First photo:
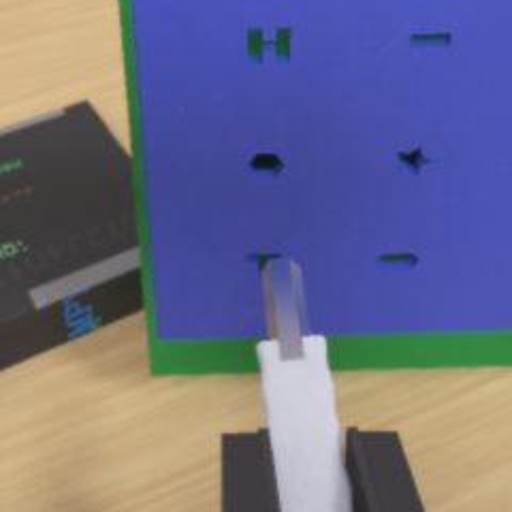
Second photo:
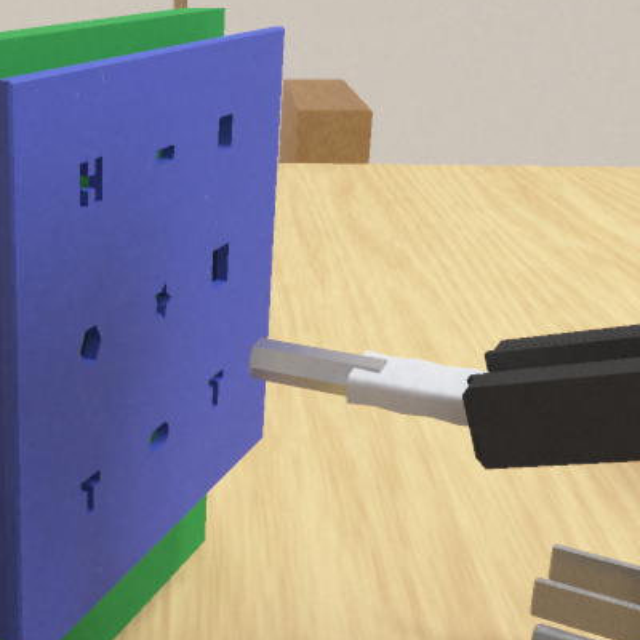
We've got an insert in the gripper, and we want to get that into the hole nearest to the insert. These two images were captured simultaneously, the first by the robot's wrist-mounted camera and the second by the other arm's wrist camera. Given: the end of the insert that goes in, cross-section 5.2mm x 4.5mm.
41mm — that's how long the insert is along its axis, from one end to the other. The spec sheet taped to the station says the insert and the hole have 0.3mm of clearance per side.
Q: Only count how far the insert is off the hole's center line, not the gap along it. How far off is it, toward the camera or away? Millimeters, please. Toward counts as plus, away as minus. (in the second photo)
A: +1.1 mm
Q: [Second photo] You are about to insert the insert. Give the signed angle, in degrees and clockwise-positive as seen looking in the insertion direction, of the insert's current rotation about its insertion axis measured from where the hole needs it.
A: -8°
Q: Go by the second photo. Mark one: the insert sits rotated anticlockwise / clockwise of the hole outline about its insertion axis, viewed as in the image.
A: anticlockwise
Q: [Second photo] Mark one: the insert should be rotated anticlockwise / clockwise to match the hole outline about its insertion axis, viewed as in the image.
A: clockwise
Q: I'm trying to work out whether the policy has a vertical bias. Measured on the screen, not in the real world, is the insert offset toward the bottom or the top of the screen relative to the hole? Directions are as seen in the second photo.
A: Top
